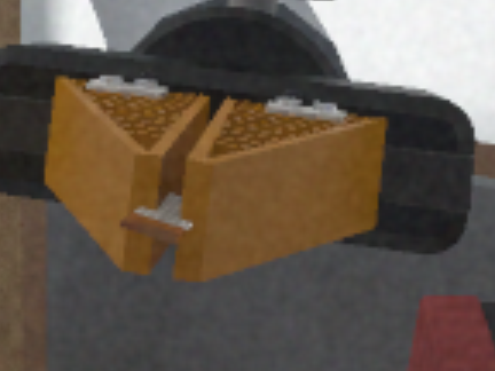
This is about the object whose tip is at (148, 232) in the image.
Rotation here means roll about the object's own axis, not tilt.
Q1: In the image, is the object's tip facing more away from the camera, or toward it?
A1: toward

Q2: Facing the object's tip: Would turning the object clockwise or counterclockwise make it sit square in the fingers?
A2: counterclockwise
